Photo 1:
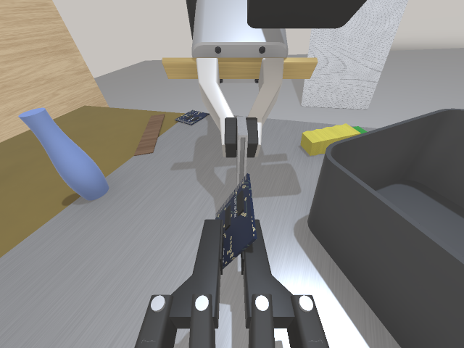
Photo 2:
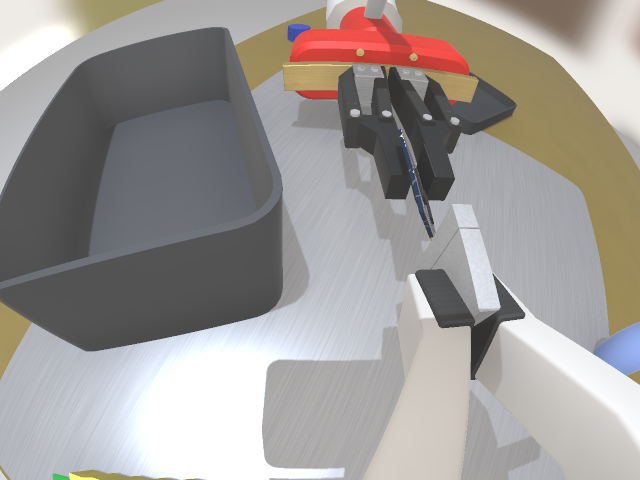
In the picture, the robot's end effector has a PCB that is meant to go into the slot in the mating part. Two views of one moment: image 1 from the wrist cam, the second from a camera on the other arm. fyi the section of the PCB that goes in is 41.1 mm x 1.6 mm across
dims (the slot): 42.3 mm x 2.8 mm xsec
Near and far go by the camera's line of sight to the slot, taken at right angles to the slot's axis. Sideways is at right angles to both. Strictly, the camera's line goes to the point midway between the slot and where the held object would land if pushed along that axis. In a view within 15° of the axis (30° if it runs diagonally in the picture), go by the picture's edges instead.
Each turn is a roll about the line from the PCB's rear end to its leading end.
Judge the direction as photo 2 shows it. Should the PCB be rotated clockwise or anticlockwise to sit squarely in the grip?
Clockwise
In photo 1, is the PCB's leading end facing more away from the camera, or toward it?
Away
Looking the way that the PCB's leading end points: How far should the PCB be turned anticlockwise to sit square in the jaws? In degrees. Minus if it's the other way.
+29
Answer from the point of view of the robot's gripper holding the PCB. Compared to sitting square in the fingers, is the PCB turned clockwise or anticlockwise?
Clockwise
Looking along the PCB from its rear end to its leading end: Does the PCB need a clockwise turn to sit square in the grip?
No
